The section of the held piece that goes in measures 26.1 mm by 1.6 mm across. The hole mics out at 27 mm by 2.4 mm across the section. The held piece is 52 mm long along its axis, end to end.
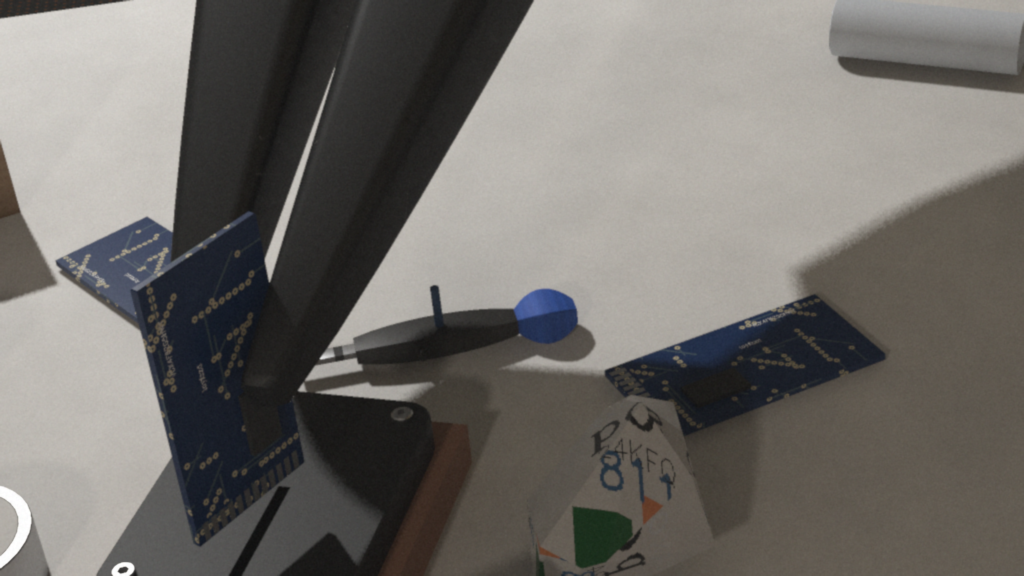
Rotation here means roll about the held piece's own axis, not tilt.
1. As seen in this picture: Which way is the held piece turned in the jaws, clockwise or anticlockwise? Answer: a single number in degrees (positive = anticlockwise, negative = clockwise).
-22.3

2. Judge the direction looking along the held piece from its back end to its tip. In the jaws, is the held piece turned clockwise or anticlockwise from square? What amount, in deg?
clockwise, 22.3°

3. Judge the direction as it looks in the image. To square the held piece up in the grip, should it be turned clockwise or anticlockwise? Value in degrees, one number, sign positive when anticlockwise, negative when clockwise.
22.3
